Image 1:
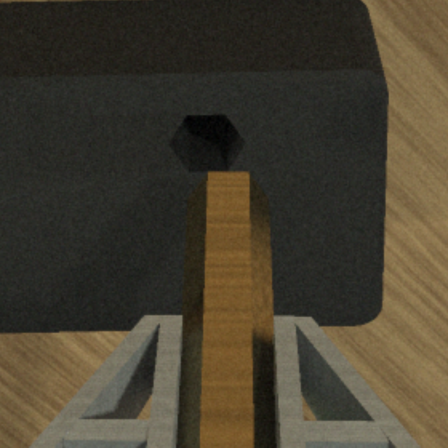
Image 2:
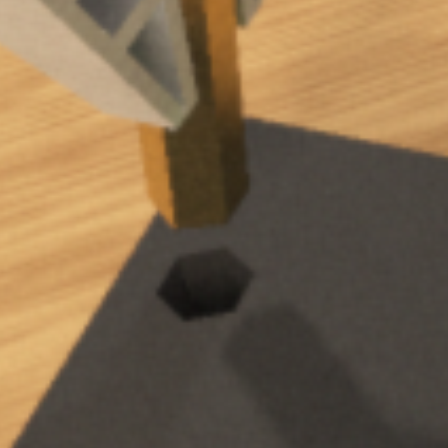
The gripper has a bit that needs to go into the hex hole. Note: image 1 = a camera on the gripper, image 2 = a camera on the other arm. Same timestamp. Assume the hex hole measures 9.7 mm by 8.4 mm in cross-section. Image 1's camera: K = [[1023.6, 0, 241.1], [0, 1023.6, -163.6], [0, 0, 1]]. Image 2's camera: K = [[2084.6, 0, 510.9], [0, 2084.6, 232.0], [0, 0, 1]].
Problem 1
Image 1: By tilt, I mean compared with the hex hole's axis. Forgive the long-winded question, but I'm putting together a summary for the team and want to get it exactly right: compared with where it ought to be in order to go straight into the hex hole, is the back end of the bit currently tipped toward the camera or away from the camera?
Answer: Away
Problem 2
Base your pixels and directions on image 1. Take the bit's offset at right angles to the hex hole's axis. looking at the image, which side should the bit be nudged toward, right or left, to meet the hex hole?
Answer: left
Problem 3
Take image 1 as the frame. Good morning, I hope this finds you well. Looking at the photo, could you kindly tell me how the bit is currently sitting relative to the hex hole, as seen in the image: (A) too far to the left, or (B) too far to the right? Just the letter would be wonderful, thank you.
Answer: B
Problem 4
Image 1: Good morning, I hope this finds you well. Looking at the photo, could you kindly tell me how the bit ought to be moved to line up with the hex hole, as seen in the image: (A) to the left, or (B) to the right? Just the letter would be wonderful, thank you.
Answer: A
